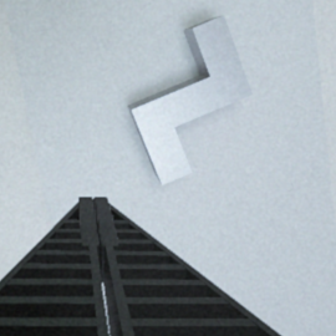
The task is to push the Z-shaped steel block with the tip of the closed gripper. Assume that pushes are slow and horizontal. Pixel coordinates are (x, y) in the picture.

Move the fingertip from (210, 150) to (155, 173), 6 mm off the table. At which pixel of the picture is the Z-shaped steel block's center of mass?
(187, 100)

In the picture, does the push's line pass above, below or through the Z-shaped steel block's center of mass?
Below it

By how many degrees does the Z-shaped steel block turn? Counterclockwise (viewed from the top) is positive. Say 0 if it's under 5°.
-26
